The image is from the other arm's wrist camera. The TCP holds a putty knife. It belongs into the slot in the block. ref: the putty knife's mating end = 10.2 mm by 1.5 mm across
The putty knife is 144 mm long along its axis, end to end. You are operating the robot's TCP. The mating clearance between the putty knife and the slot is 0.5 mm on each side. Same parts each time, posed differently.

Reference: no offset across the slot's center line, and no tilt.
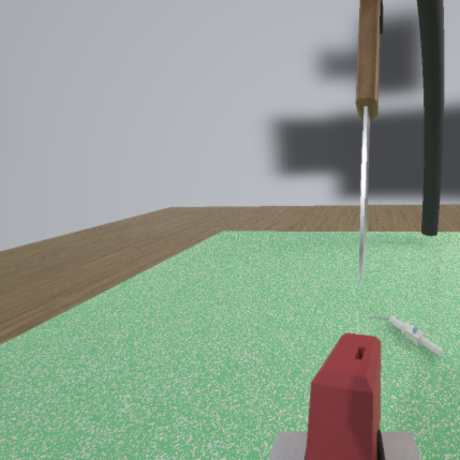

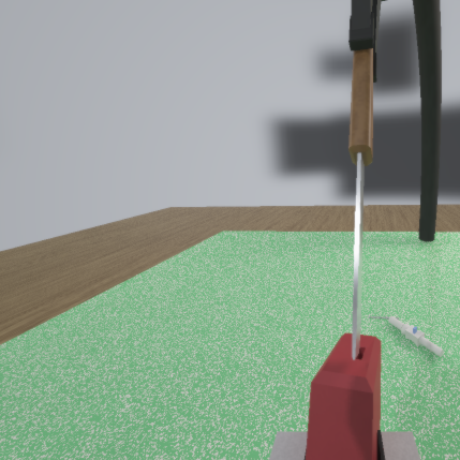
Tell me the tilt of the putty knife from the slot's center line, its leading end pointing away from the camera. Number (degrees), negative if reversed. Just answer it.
-9
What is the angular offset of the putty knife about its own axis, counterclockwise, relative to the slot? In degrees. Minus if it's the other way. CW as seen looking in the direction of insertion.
0
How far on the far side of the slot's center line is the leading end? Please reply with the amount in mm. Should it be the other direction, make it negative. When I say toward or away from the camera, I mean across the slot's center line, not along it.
-12
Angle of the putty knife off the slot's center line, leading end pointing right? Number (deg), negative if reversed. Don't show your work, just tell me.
1

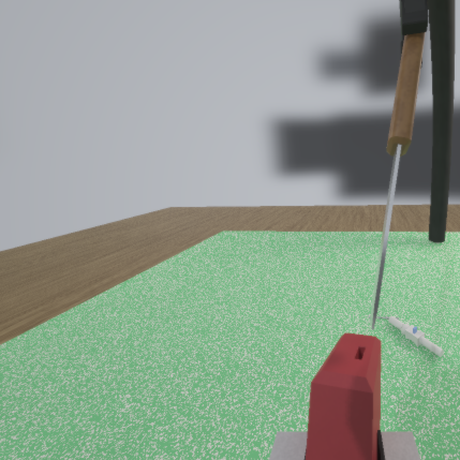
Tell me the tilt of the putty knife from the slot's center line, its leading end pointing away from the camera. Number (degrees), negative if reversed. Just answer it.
-3
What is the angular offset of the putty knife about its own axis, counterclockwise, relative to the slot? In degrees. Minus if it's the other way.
9
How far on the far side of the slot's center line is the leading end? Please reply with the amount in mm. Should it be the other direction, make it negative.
-1
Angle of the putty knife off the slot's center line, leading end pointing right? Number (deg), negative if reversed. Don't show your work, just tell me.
-8

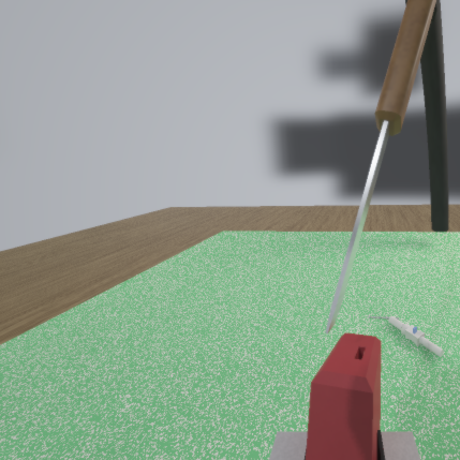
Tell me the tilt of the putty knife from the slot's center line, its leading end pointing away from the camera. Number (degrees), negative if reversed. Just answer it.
6
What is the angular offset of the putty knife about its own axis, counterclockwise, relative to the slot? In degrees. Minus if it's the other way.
0
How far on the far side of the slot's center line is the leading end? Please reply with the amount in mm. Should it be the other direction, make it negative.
-10
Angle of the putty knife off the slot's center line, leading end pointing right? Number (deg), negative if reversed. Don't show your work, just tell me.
-14
